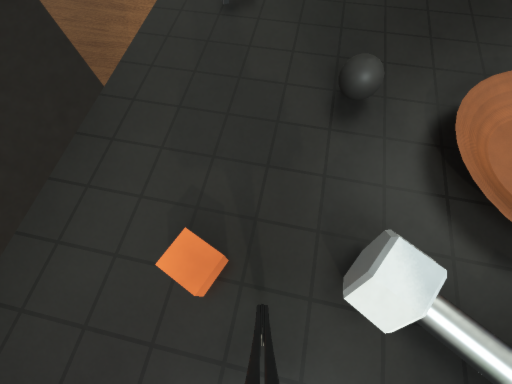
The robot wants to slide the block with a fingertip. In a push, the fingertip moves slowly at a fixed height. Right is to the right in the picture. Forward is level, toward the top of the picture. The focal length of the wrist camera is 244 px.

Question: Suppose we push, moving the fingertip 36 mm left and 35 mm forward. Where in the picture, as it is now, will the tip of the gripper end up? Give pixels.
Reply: (215, 259)

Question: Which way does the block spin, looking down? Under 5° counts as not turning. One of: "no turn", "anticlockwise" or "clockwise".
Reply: anticlockwise
